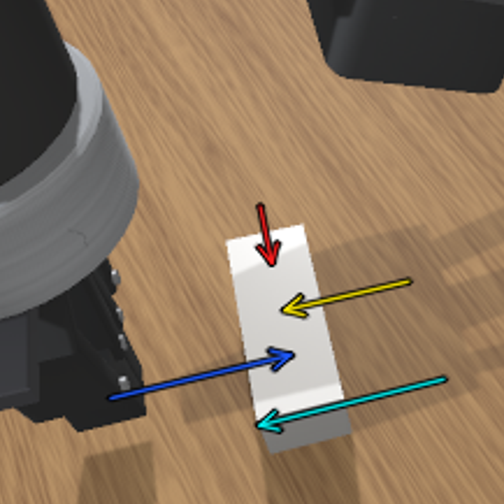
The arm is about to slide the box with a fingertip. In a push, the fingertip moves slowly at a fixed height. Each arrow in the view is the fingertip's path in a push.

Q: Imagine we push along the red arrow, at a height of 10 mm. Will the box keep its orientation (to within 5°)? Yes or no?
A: Yes
